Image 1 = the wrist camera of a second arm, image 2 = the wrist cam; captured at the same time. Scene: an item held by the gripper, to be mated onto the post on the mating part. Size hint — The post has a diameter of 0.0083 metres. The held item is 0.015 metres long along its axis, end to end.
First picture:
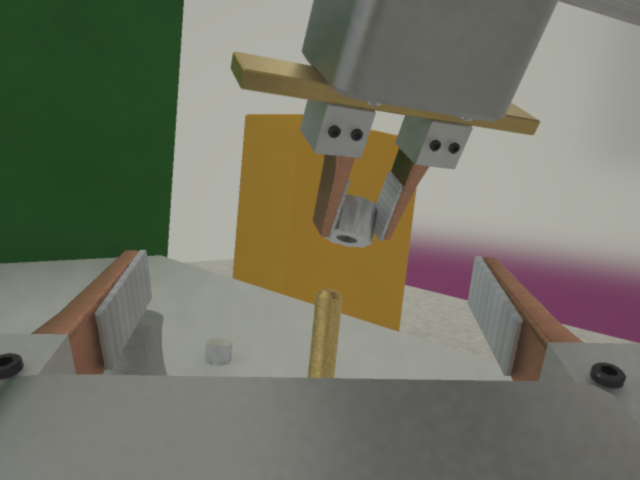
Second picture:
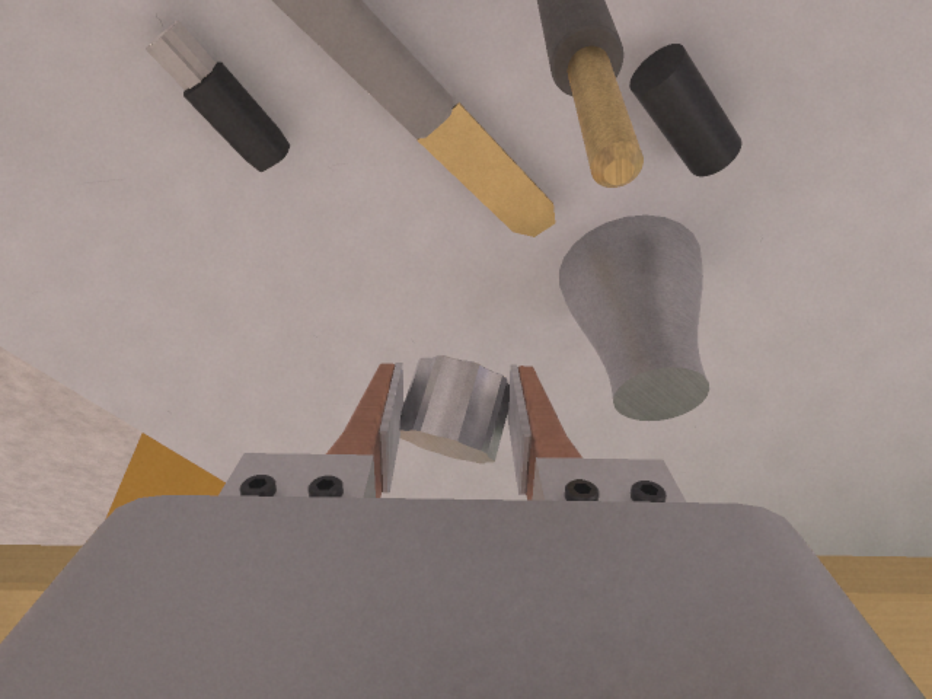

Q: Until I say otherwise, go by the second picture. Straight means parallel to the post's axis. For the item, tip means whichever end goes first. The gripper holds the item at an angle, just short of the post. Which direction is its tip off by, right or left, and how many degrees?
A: Right, 18.4 degrees
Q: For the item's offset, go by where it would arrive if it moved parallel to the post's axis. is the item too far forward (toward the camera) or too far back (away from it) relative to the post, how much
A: too far back, 34.3 mm
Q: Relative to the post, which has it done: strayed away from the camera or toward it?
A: away
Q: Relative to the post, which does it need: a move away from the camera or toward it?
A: toward
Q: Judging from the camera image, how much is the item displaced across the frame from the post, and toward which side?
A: 30.1 mm toward the left
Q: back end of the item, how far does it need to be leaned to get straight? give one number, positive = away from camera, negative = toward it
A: -16.5°
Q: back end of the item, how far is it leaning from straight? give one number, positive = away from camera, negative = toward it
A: +16.5°
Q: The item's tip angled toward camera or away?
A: toward
